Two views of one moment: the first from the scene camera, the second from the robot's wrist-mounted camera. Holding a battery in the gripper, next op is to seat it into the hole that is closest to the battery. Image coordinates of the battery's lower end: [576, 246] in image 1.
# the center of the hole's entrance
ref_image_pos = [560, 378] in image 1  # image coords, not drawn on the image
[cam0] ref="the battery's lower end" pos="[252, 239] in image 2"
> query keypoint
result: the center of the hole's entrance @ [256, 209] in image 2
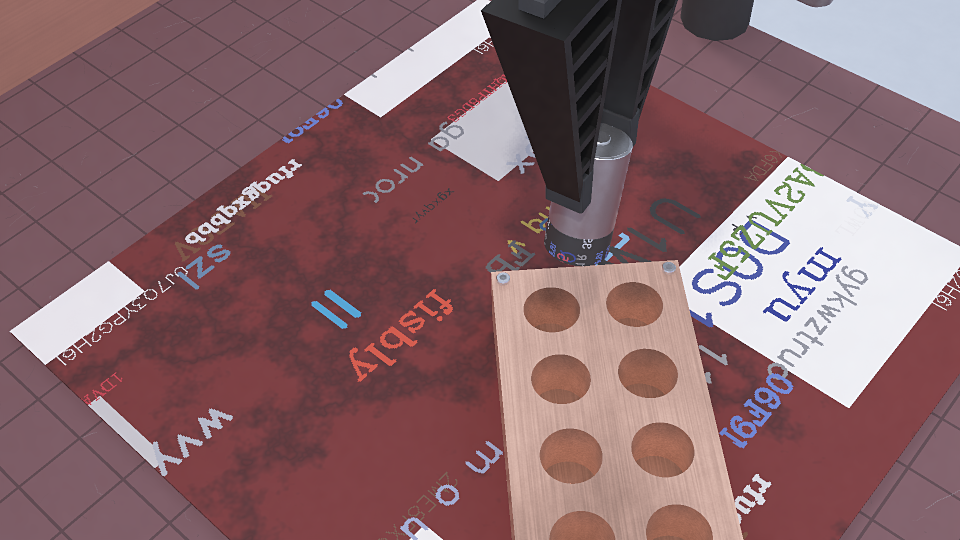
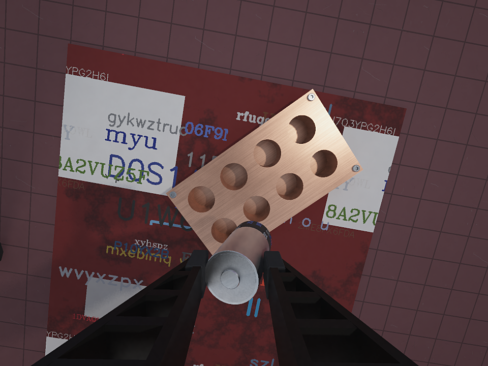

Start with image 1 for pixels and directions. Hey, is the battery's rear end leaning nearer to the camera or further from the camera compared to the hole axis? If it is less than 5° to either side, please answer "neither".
further

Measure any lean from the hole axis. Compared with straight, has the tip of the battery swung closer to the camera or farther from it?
closer
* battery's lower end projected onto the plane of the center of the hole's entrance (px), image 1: [568, 365]
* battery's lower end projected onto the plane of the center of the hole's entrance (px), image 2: [248, 209]
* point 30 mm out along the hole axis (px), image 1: [563, 339]

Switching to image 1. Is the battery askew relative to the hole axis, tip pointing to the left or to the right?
left

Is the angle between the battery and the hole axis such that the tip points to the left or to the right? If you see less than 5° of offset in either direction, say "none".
left
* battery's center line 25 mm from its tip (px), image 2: [243, 255]
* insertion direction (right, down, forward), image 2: [0.00, -0.14, 0.99]

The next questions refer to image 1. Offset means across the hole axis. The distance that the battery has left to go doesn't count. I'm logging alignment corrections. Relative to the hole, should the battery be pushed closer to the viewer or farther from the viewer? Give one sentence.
It should be pushed closer to the viewer.
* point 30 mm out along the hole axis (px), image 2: [258, 217]

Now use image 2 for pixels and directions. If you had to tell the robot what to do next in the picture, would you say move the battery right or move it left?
I'd say move it right.
